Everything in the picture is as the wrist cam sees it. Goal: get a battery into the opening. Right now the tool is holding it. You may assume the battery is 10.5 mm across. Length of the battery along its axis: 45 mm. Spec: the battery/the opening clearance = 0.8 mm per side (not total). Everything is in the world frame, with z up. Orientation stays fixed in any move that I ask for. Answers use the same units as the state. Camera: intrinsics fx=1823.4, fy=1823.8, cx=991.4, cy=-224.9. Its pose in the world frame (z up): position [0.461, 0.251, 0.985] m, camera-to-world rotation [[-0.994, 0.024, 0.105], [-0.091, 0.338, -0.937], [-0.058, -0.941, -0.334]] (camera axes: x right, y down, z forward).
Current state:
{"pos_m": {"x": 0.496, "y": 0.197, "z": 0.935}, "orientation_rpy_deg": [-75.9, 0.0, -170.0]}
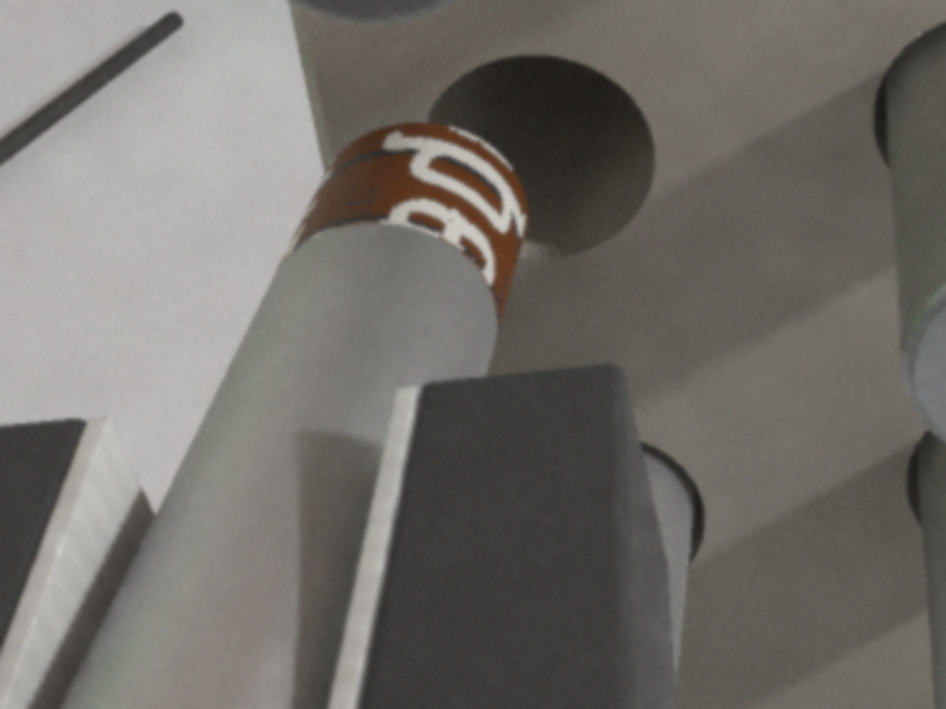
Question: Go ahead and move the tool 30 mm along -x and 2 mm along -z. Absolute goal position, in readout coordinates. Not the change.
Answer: {"x": 0.466, "y": 0.197, "z": 0.933}

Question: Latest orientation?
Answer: [-75.9, 0.0, -170.0]
